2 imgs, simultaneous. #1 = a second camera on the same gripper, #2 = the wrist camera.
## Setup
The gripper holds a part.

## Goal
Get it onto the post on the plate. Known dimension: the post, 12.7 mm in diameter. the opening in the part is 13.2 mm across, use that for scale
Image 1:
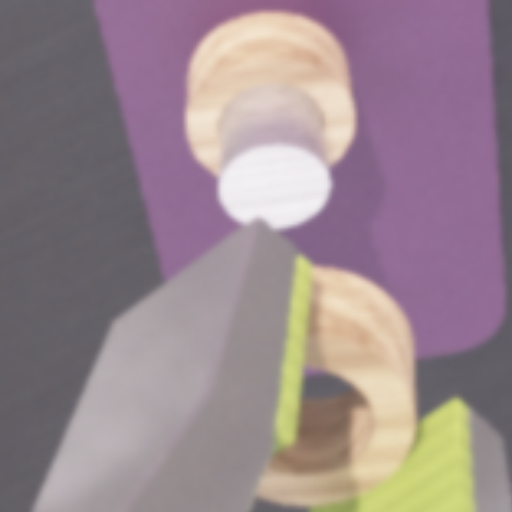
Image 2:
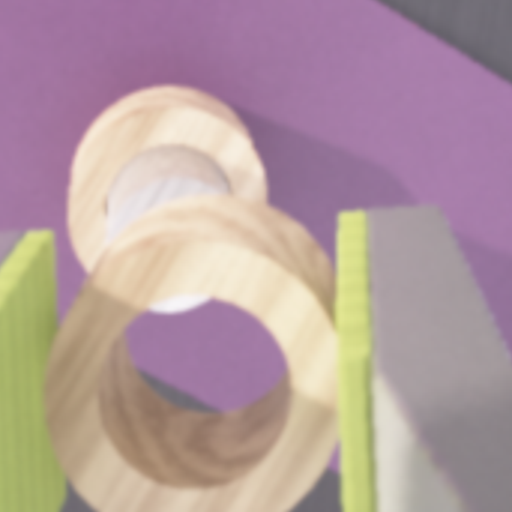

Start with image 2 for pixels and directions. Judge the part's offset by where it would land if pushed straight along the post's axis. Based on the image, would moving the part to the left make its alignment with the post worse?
No
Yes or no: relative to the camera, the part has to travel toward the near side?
No
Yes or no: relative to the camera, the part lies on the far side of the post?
No
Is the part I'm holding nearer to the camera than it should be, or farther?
It's nearer than it should be.
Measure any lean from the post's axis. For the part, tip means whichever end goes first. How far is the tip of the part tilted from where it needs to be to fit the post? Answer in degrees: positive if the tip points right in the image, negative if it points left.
+11°
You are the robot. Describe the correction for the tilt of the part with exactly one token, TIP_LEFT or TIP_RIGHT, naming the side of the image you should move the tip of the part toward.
TIP_LEFT
